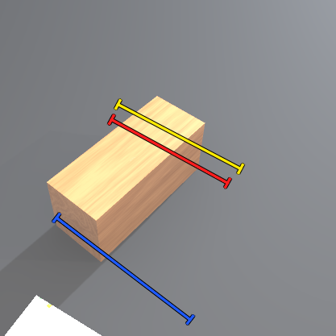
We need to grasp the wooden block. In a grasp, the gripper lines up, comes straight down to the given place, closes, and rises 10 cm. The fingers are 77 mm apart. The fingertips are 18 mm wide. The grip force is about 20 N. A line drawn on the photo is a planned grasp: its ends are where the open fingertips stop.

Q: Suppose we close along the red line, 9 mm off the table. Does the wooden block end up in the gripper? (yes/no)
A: yes
